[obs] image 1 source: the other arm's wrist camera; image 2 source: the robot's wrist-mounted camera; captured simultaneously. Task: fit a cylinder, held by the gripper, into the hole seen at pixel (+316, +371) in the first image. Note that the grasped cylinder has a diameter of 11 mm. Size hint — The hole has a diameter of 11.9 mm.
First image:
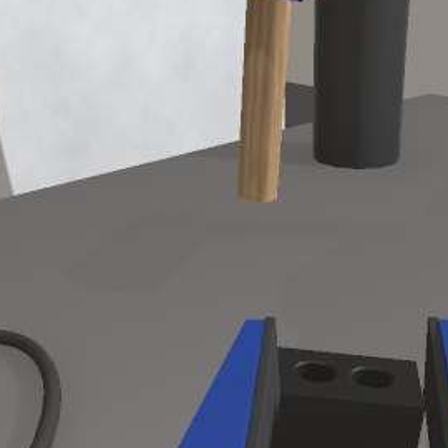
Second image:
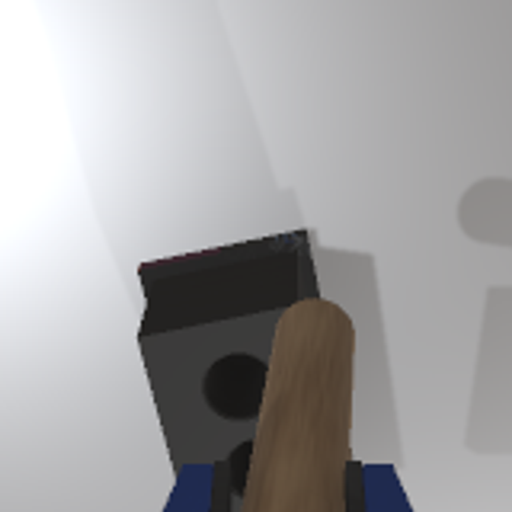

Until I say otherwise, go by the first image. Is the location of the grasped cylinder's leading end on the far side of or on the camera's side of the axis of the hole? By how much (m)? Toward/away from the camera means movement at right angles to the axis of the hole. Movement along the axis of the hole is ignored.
0.0172 m to the far side
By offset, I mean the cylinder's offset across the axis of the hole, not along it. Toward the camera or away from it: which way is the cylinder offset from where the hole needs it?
Away
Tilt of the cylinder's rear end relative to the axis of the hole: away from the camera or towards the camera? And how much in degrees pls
3° towards
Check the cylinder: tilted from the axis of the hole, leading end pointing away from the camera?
Yes
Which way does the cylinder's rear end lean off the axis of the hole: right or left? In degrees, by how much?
1° left
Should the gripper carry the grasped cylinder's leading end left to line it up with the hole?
No
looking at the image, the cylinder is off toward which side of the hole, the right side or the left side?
the left side
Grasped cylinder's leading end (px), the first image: x=256, y=195
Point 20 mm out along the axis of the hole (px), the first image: x=323, y=307
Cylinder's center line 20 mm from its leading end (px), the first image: x=261, y=122
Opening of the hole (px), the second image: x=238, y=387
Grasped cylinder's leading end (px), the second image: x=315, y=337
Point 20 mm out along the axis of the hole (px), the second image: x=234, y=432
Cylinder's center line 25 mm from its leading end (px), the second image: x=307, y=405
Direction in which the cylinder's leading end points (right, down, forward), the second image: [0.06, -0.49, 0.87]
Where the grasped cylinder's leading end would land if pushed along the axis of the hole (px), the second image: x=310, y=247
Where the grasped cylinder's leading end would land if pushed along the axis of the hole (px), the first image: x=245, y=337
